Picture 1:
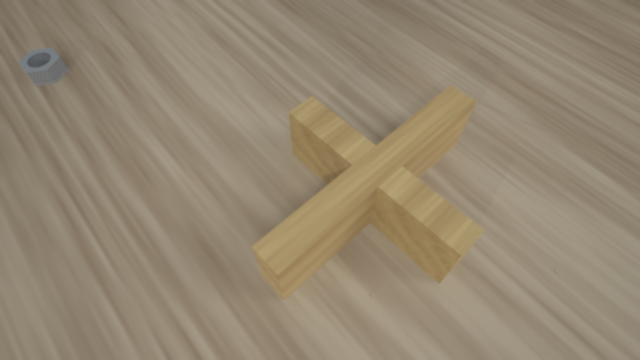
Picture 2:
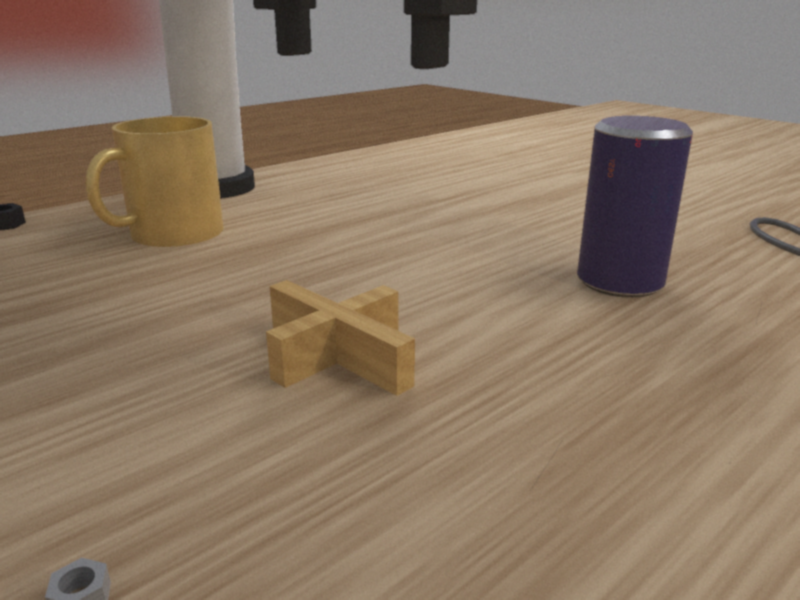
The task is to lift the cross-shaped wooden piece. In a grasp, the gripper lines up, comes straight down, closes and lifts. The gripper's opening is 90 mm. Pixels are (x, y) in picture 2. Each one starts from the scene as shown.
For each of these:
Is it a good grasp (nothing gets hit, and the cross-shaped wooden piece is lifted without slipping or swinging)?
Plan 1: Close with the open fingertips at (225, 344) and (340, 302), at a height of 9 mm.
Yes.
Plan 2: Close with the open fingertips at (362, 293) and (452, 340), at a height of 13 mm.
Yes.
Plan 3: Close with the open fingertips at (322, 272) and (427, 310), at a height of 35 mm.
No.
